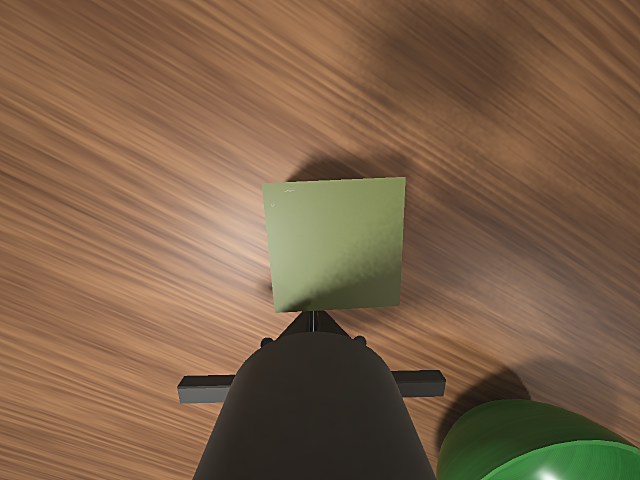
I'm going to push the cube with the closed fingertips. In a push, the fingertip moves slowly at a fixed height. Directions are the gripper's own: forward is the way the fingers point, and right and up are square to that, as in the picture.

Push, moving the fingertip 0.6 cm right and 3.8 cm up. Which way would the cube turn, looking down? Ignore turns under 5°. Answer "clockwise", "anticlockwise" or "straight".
straight
